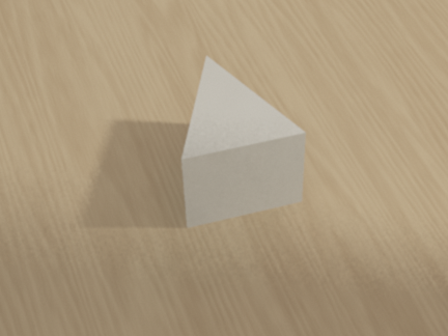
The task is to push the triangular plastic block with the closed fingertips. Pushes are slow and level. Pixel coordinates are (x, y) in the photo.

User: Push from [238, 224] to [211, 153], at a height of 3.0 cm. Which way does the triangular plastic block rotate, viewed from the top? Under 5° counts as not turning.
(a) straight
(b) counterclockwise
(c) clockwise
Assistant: c

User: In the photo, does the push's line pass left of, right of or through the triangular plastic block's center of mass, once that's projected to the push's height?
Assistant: Left of it

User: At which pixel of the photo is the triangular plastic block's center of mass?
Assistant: [231, 149]

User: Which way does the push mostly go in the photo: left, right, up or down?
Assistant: up
